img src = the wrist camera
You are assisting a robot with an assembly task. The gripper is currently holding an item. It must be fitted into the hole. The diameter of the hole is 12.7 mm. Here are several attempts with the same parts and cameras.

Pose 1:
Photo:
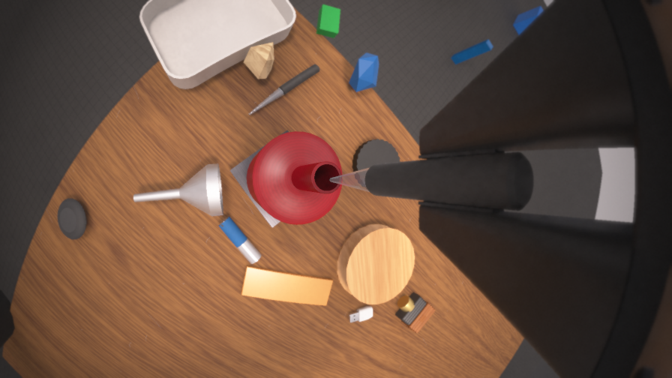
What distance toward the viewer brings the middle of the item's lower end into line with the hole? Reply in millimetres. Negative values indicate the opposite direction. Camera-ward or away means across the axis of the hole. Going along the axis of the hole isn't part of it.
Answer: +1

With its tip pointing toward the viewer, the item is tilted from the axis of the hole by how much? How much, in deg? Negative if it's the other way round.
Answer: -1
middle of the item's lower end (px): (331, 179)
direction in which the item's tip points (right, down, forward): [-0.37, -0.03, 0.93]
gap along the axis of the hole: 2 mm

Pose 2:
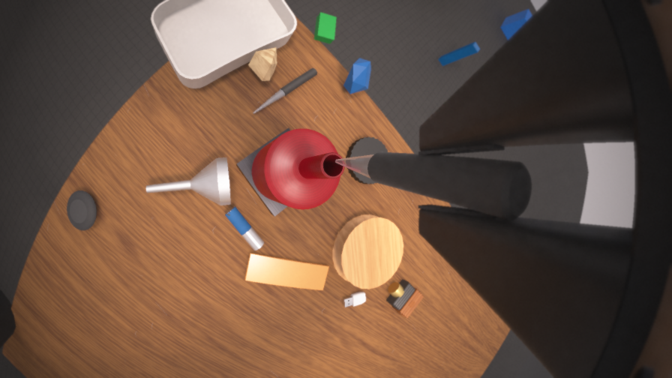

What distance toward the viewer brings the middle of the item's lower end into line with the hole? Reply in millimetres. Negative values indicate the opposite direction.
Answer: -10

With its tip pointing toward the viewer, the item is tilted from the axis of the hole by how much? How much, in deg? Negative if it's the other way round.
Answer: -7
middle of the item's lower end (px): (337, 161)
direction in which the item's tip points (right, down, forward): [-0.33, -0.15, 0.93]
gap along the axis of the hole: 26 mm

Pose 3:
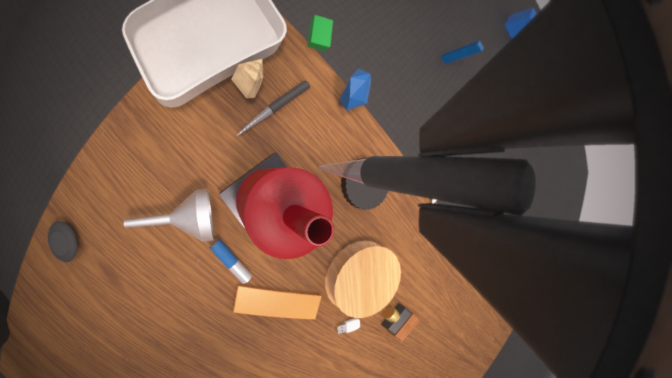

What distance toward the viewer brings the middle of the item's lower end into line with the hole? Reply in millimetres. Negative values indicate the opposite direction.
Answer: -10

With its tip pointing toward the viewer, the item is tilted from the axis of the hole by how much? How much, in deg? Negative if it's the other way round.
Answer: +1
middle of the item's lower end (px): (320, 167)
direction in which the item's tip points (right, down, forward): [-0.45, -0.11, 0.89]
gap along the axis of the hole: 3 mm

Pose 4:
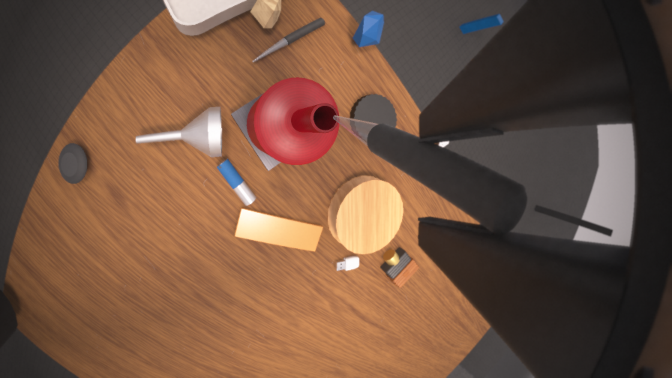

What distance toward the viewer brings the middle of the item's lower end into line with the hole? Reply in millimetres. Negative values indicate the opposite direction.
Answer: -1

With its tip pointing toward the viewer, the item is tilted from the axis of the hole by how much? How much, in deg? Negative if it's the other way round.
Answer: -4
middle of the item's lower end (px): (334, 117)
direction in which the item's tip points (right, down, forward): [-0.35, -0.40, 0.84]
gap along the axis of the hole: 14 mm

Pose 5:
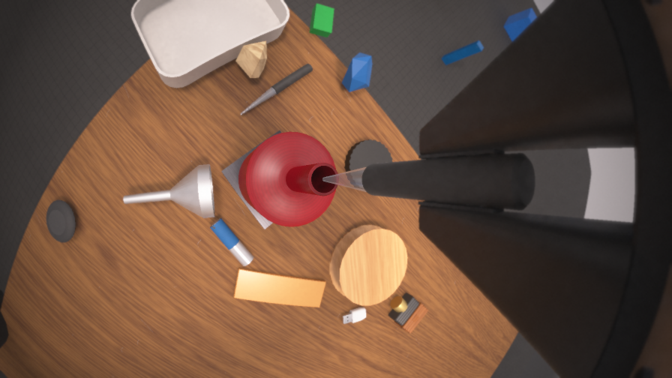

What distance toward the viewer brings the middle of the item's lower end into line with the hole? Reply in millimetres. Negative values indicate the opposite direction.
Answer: 0

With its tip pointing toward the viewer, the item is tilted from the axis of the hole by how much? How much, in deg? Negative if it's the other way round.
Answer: 0
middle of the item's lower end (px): (324, 179)
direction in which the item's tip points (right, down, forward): [-0.42, -0.04, 0.90]
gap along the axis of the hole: 0 mm

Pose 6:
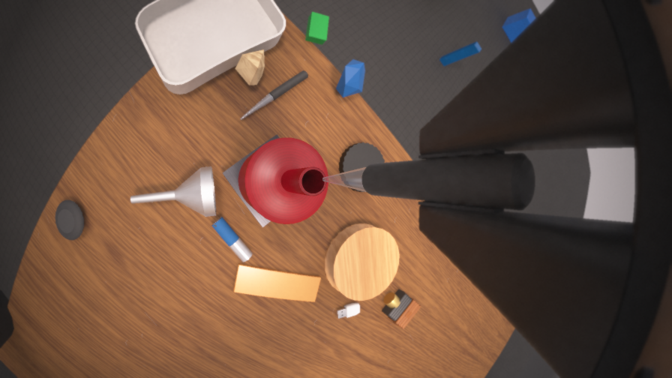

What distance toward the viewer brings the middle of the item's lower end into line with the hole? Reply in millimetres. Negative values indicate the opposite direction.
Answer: -1

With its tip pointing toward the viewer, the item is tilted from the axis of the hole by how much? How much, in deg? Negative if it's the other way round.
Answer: 0
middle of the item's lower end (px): (324, 179)
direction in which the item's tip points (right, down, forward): [-0.42, -0.04, 0.90]
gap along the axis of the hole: 17 mm

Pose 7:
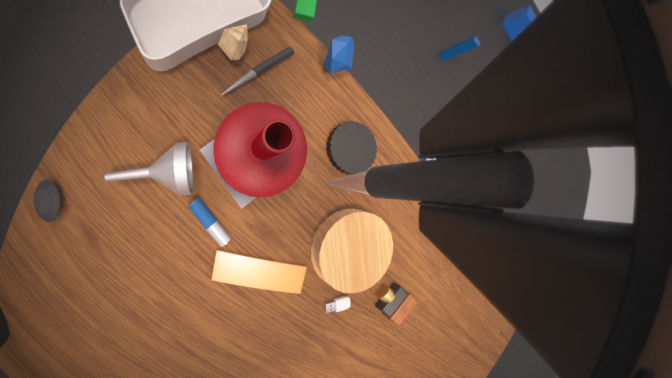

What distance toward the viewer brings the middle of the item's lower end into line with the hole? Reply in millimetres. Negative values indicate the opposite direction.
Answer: +18

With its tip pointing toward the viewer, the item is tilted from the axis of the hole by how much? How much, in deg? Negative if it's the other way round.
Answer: -2
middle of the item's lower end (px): (330, 183)
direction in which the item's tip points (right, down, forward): [-0.38, -0.01, 0.92]
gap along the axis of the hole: 4 mm

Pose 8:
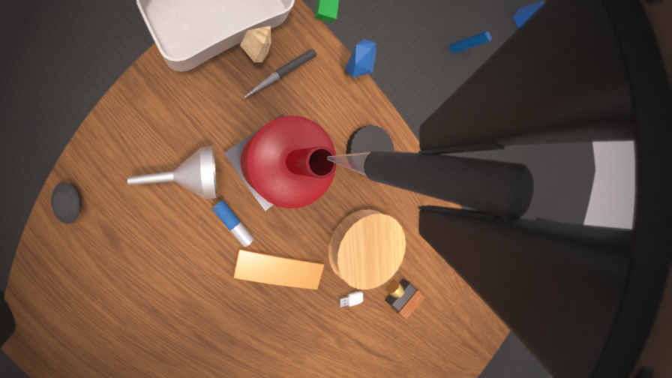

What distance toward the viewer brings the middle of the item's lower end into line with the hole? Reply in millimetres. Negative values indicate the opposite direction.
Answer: +2

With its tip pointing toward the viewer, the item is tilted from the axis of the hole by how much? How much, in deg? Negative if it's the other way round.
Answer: -1
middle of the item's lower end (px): (328, 158)
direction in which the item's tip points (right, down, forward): [-0.39, -0.16, 0.90]
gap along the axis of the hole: 4 mm
